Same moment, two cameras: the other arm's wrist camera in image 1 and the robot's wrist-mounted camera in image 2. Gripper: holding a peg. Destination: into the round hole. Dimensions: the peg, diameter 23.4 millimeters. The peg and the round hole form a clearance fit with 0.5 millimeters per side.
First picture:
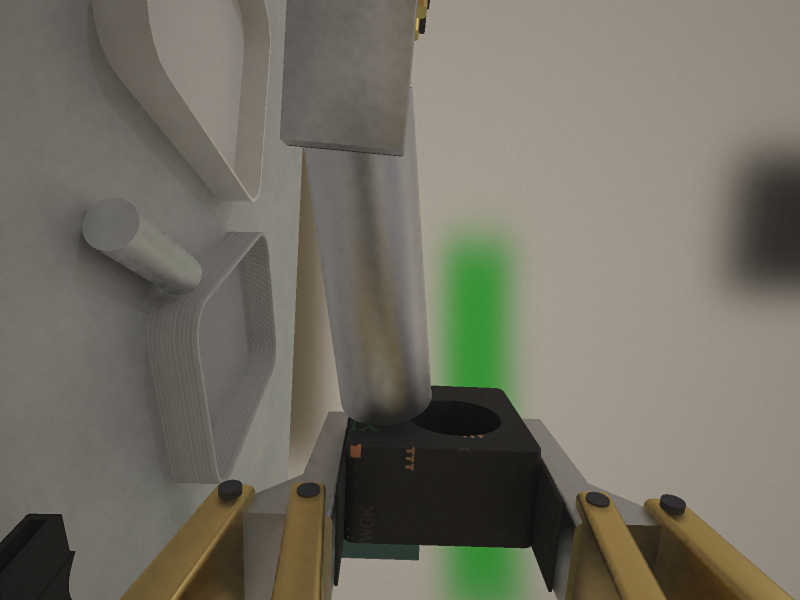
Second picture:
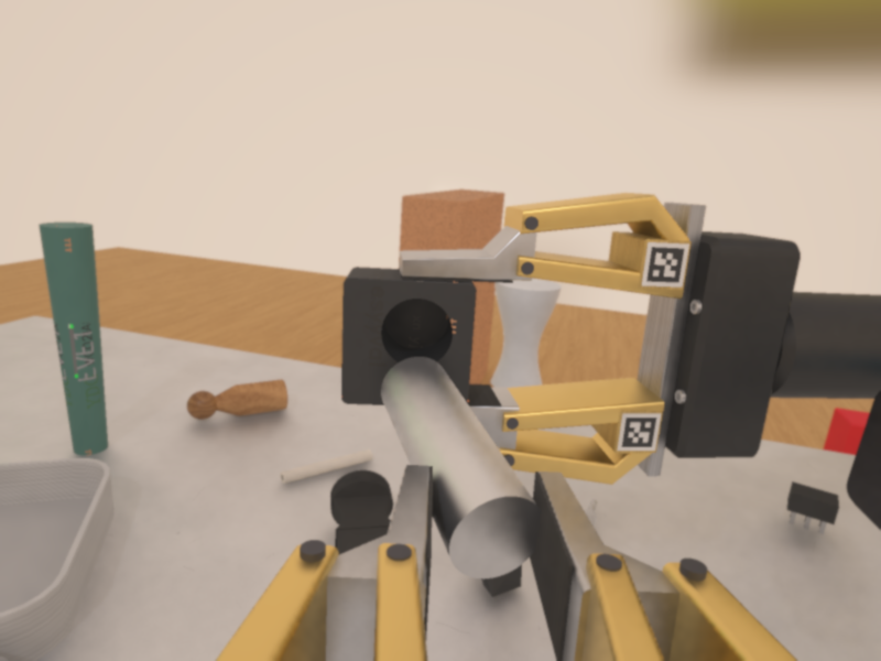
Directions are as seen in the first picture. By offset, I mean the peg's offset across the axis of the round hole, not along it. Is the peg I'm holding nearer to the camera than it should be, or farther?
It's nearer than it should be.
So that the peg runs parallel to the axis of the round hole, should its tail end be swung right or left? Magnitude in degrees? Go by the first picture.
6 degrees right
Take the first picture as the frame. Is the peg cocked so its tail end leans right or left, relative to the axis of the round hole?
left
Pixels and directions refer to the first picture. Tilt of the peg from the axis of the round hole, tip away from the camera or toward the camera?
away
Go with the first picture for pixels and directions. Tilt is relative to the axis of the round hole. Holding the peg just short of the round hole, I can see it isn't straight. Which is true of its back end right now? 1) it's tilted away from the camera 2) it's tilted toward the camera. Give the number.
2
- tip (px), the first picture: [386, 397]
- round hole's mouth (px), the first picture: [454, 416]
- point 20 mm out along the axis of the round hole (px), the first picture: [459, 342]
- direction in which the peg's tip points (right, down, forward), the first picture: [0.08, 0.91, 0.41]
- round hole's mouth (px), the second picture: [417, 333]
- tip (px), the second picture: [414, 388]
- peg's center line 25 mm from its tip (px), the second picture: [436, 426]
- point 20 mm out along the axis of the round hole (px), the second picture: [417, 350]
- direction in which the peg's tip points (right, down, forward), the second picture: [-0.30, -0.38, 0.88]
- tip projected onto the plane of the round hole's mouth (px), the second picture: [414, 383]
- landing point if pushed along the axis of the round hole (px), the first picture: [385, 414]
